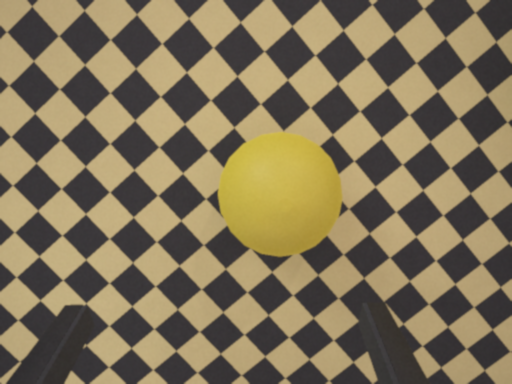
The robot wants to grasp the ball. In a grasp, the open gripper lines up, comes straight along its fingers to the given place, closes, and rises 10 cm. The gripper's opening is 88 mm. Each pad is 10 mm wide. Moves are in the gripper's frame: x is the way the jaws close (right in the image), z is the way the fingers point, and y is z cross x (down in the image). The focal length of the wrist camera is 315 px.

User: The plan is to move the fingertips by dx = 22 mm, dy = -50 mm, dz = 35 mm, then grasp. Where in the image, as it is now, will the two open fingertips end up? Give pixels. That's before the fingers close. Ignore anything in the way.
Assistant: (162, 133) and (413, 132)

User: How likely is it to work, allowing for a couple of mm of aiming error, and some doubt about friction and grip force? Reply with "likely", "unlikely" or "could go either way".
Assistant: unlikely

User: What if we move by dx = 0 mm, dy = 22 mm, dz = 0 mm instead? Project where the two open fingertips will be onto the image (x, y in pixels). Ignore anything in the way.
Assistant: (106, 357) and (350, 355)

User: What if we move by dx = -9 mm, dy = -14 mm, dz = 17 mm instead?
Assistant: (78, 247) and (325, 245)

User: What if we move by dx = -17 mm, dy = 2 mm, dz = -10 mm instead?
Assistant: (21, 348) and (313, 345)
